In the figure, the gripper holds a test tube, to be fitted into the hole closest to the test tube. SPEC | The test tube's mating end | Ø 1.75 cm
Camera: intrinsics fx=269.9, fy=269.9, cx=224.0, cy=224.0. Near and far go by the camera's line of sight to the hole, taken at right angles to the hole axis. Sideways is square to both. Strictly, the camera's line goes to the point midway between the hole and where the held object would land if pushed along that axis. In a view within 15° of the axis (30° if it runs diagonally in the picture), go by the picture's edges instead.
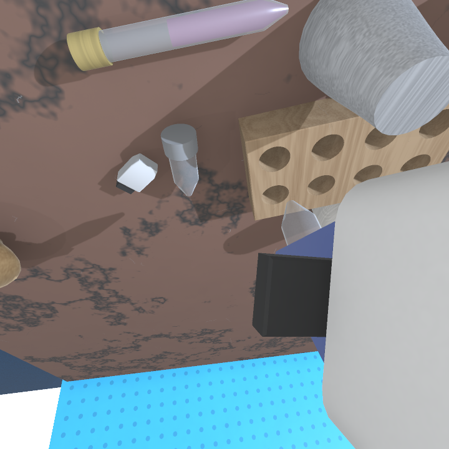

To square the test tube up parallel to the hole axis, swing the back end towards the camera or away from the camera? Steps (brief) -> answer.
Leading end at (290, 203)
20 mm back along its center line: (301, 230)
If it were straight, that would be at (301, 233)
The difference has a component of 3.1 px towards the camera
At about 1.08 px/mm, that's 3.1 / 1.08 = 2.9 mm
Its back end leans asin(2.9 / 20) = 8° that way, so its leading end points away from the camera
=> away
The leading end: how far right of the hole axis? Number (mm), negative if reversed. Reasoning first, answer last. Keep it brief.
Leading end at (290, 203), hole at (274, 159)
Gap along the axis ≈ 37.2 mm
Pushed straight in, it lands at (273, 158)
Its miss has a component of 0.3 px left
Scale that way ≈ 1.67 px/mm
Offset = 0.3 / 1.67 = 0.2 mm
=> -0.2
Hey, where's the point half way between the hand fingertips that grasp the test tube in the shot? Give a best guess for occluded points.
(310, 260)
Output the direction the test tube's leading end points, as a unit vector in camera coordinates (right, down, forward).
[-0.09, -0.70, 0.71]
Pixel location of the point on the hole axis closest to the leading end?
(291, 204)
